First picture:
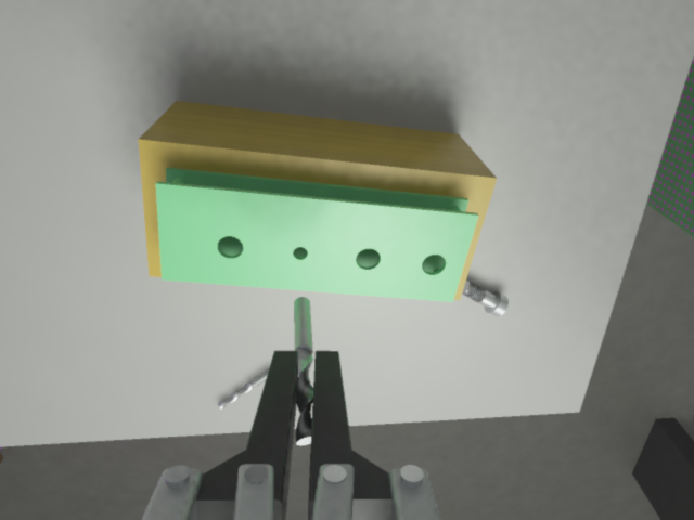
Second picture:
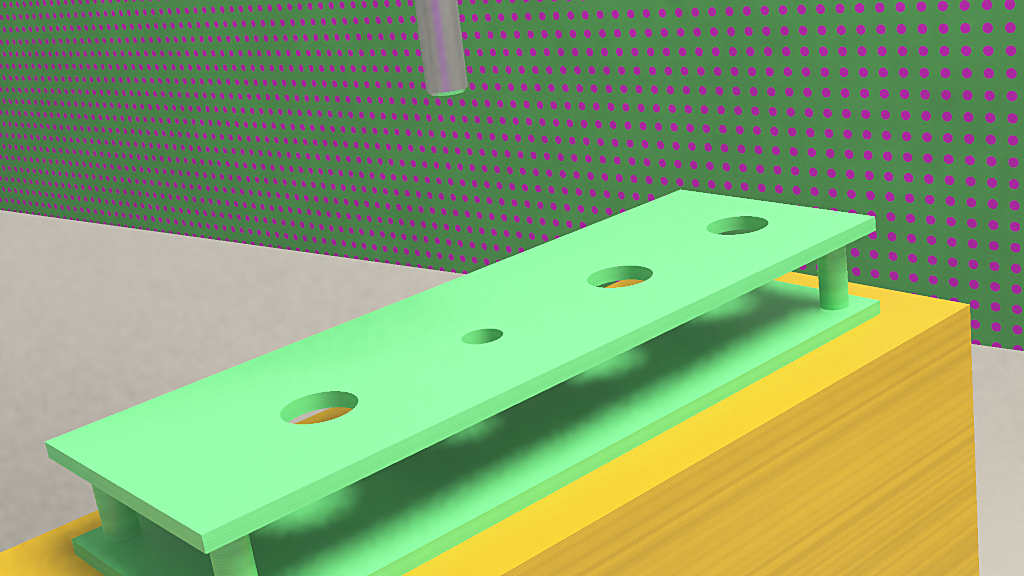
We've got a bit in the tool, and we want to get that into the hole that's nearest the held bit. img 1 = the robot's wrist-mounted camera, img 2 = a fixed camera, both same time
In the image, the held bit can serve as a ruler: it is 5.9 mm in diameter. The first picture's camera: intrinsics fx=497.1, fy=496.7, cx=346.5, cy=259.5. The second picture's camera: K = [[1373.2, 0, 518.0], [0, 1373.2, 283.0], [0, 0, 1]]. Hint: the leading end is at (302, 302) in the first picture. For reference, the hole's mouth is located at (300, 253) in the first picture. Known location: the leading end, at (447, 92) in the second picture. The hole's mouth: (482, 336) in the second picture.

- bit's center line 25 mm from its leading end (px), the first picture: (303, 347)
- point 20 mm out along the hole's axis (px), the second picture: (462, 208)
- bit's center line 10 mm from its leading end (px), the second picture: (438, 22)
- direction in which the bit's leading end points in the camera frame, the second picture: [0.11, 0.95, 0.29]
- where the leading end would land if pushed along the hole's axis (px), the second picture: (484, 332)
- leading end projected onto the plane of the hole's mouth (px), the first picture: (303, 252)
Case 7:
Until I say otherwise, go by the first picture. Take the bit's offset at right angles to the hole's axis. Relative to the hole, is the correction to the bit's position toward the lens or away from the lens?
Away from the lens
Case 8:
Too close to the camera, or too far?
Too close.
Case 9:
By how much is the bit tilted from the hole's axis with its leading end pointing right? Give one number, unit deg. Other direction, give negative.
-2.1
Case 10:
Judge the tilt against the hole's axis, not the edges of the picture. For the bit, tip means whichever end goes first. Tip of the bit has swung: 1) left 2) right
1
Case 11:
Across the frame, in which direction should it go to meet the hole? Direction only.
left
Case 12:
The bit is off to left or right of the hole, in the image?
Right
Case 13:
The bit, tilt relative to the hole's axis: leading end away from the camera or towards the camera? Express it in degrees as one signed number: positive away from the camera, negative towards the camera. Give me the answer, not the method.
0.2
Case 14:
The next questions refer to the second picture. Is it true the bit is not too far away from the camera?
No
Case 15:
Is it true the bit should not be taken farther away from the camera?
Yes
